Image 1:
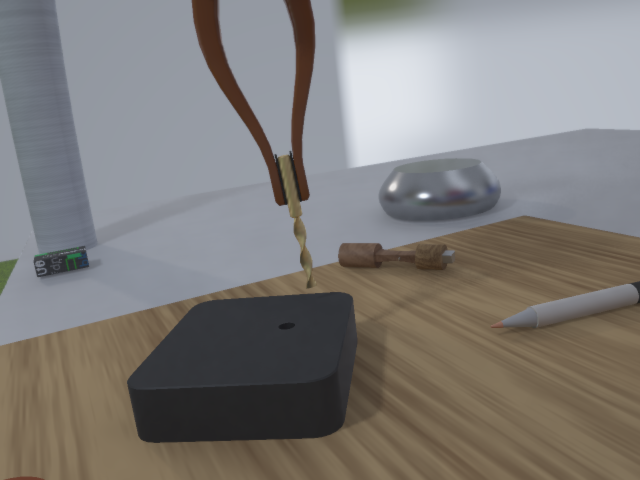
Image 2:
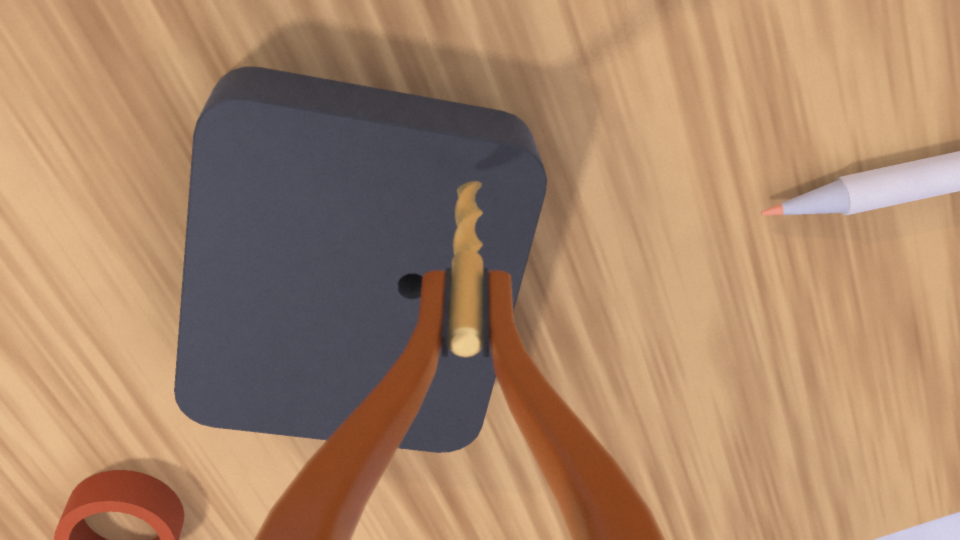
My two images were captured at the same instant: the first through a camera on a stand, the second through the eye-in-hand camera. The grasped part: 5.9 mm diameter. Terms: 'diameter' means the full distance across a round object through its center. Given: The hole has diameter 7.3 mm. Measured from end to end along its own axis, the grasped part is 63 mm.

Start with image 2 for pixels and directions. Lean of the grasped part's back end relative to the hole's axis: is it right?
no

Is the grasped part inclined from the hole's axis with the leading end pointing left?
no

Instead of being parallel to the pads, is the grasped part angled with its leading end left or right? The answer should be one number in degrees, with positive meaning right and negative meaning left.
0

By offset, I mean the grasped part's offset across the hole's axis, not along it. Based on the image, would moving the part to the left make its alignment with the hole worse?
No

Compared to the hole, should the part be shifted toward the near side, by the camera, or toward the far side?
Toward the far side, 28 mm.

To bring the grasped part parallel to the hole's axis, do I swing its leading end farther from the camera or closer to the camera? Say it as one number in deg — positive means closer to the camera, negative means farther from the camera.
1
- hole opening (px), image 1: (286, 326)
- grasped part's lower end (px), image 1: (311, 286)
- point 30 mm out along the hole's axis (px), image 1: (277, 259)
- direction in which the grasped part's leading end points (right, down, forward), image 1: [0.20, 0.95, 0.24]
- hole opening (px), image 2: (412, 286)
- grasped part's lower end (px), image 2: (469, 187)
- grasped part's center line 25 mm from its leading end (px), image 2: (468, 238)
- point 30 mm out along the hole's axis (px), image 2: (415, 356)
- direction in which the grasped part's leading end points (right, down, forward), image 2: [0.00, -0.48, 0.88]
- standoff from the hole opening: 0.007 m
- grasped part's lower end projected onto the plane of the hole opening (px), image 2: (467, 176)
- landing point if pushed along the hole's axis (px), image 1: (313, 299)

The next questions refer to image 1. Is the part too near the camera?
No

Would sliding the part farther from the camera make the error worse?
Yes
